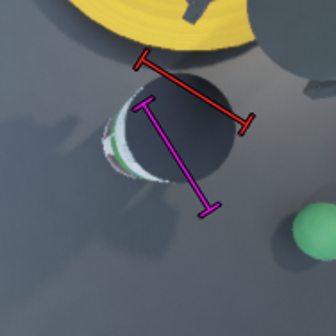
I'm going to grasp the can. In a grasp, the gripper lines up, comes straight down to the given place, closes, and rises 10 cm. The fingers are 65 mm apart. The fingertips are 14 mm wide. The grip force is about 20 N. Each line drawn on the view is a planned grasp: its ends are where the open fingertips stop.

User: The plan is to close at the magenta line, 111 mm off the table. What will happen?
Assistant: A finger hits the can on the way in.
